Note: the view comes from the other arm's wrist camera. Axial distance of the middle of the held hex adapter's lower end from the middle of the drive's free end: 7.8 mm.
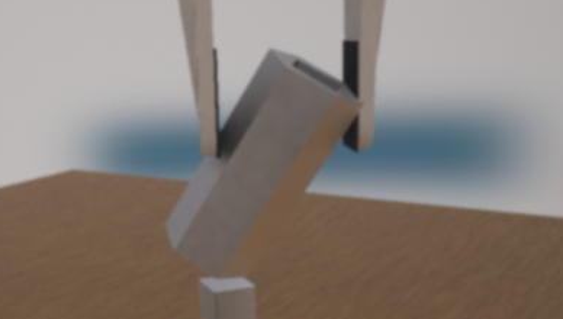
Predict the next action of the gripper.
Swing the held hex adapter's top 31° left and 12° farther from the camera, pivoting on its bottom. Twist it 34° counterclockwise, as seen from its top. Move the held hex adapter 4.4 mm right and 1.8 mm farther from the camera. Then guide it straight on.
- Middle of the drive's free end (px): [226, 282]
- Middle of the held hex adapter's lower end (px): [205, 251]
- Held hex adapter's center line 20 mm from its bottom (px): [252, 176]
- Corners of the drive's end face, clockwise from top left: [198, 279], [237, 273], [255, 286], [214, 292]
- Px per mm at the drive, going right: 4.6
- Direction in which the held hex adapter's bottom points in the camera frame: [-0.44, 0.81, 0.39]
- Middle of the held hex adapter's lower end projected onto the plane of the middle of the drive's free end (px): [206, 285]
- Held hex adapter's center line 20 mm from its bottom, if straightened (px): [201, 159]
